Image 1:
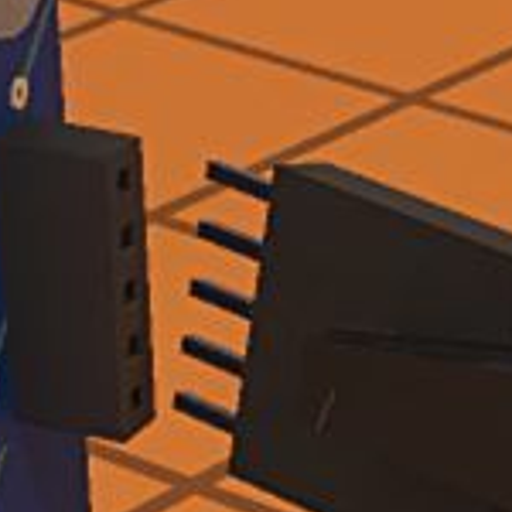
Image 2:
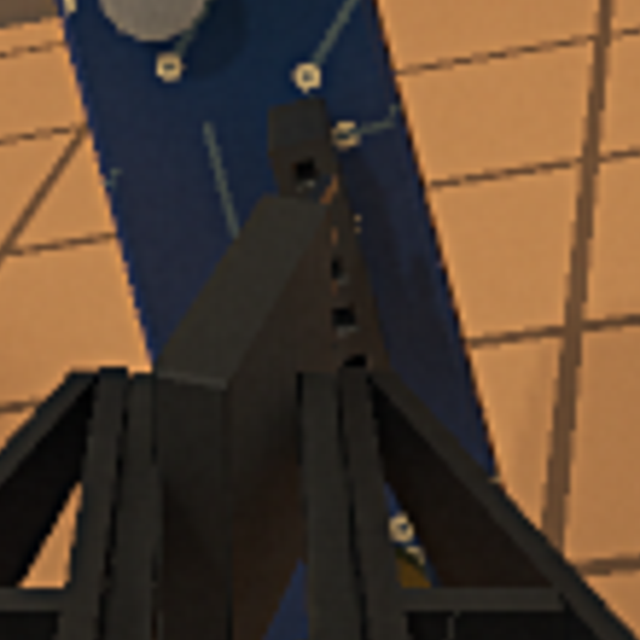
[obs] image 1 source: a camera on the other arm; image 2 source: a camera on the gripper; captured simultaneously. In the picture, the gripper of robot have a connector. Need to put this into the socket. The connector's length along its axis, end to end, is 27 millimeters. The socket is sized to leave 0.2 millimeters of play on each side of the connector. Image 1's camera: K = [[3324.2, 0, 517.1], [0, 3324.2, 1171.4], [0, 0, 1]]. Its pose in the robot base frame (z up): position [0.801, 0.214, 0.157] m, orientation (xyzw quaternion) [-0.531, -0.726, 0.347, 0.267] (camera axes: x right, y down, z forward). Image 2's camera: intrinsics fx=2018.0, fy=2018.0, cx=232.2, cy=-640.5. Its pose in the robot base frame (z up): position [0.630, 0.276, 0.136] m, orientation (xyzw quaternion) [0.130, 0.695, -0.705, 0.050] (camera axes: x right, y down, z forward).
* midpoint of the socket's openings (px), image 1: [132, 293]
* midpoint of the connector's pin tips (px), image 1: [195, 286]
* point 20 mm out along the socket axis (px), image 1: [429, 354]
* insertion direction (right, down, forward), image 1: [-0.92, -0.26, 0.31]
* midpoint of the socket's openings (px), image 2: [331, 270]
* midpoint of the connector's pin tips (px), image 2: [329, 282]
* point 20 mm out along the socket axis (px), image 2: [348, 423]
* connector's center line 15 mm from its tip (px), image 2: [260, 410]
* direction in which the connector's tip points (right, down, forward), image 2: [0.32, -0.08, 0.94]
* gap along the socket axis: 4 mm
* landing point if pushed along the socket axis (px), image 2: [326, 252]
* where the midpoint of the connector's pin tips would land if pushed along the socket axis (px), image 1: [130, 273]

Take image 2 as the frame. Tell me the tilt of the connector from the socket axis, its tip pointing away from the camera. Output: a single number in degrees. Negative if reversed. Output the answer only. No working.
-3

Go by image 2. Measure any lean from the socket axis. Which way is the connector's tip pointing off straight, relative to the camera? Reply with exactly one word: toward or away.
toward

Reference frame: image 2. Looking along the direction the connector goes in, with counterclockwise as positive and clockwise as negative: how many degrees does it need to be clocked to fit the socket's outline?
15°

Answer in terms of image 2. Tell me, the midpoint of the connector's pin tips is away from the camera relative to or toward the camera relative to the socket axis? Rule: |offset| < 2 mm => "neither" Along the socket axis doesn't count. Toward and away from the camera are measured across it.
neither

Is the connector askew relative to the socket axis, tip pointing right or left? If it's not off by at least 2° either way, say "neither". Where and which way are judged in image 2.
right

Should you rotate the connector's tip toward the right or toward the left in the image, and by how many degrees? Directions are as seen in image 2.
Toward the left, 19°

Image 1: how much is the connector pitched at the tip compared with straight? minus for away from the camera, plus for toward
-18°
